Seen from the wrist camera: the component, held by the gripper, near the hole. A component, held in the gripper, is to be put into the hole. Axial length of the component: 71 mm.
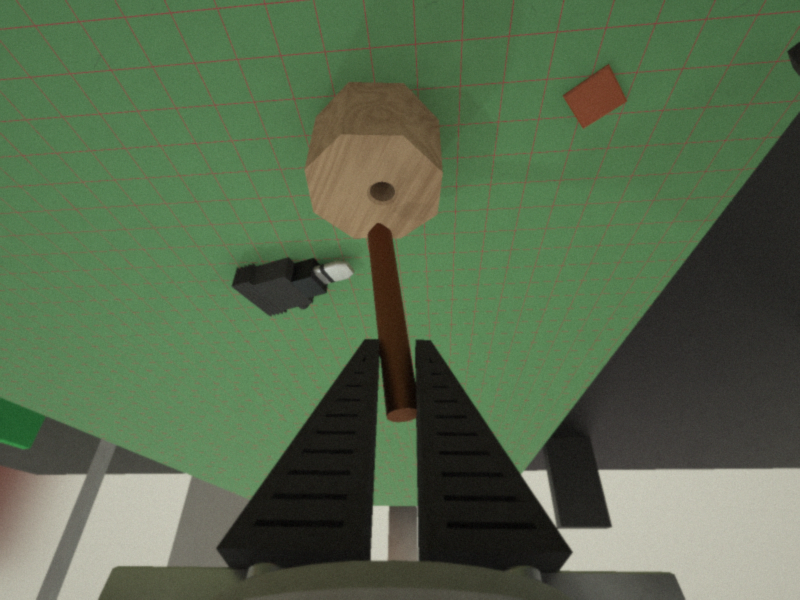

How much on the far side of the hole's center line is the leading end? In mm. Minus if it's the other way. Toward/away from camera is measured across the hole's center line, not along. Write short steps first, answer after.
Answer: Leading end at (378, 225), hole at (382, 193)
Gap along the axis ≈ 8.8 mm
Pushed straight in, it lands at (379, 208)
Its miss has a component of 14.7 px further from the camera
Scale that way ≈ 2.08 px/mm
Offset = 14.7 / 2.08 = 7.1 mm
=> 7.1
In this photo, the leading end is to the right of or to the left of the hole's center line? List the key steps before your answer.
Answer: Leading end at (378, 225), hole at (382, 193)
Gap along the axis ≈ 8.8 mm
Pushed straight in, it lands at (379, 208)
Its miss has a component of 2.2 px to the left
Scale that way ≈ 2.76 px/mm
Offset = 2.2 / 2.76 = 0.8 mm
=> left
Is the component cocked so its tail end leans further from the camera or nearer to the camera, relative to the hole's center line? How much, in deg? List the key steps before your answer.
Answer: Leading end at (378, 225)
50 mm back along its center line: (393, 343)
If it were straight, that would be at (371, 350)
The difference has a component of 6.5 px nearer to the camera
At about 1.62 px/mm, that's 6.5 / 1.62 = 4.0 mm
Its tail end leans asin(4.0 / 50) = 5° that way, so its leading end points further from the camera
=> 5 degrees nearer
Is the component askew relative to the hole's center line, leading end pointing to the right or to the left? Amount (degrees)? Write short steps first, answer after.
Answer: Leading end at (378, 225)
50 mm back along its center line: (393, 343)
If it were straight, that would be at (371, 350)
The difference has a component of 21.4 px to the right
At about 3.48 px/mm, that's 21.4 / 3.48 = 6.1 mm
Its tail end leans asin(6.1 / 50) = 7° that way, so its leading end points to the left
=> 7 degrees left
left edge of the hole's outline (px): (369, 192)
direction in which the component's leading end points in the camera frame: [-0.12, -0.78, 0.61]
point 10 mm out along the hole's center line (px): (381, 213)
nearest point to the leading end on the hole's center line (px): (381, 211)
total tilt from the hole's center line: 8 degrees
